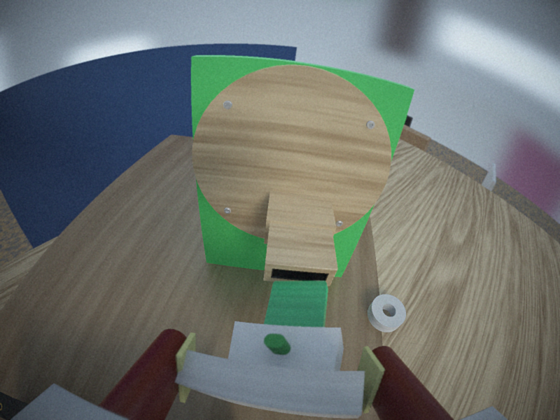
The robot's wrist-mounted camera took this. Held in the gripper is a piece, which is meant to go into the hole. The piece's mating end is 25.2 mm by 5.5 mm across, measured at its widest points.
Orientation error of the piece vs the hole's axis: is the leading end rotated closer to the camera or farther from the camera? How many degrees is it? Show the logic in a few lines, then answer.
If it were straight, the piece would be seen about 56° from end-on
It's seen about 59° from end-on
Its rear end leans 59 - 56 = 3° farther from the camera, so its leading end points closer to the camera
Answer: Closer, 3°
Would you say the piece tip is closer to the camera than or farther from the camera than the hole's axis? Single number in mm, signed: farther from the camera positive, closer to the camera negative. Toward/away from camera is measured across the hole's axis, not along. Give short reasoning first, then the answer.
Leading end at [300, 284], hole at [299, 275]
Gap along the axis ≈ 6.1 mm
Pushed straight in, it lands at [300, 273]
Its miss has a component of 2.3 px closer to the camera
Scale that way ≈ 1.21 px/mm
Offset = 2.3 / 1.21 = 1.9 mm
Answer: -1.9
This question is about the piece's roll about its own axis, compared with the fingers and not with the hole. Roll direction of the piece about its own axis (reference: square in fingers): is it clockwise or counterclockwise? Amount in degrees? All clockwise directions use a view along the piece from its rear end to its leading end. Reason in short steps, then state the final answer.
Across its leading end, its midline runs from [276, 283] to [326, 283]
Square in the fingers, that would run from [275, 278] to [325, 288]
So it's rolled about 21° counterclockwise
Answer: Counterclockwise, 21°
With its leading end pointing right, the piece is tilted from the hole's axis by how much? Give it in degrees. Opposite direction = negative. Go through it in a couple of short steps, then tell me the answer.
Leading end at [300, 284]
50 mm back along its center line: [282, 391]
If it were straight, that would be at [300, 391]
The difference has a component of 18.1 px left
At about 2.71 px/mm, that's 18.1 / 2.71 = 6.7 mm
Its rear end leans asin(6.7 / 50) = 8° that way, so its leading end points right
Answer: 8
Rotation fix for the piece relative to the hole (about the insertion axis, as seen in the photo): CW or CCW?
CW
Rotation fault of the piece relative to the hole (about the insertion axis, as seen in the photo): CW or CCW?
CCW
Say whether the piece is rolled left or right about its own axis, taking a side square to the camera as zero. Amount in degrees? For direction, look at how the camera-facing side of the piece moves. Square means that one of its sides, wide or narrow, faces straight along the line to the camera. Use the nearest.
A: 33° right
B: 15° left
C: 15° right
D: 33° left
B
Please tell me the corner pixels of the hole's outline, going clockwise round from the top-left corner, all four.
[273, 269], [327, 274], [324, 281], [272, 277]
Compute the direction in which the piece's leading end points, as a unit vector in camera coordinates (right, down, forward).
[0.17, -0.67, 0.72]
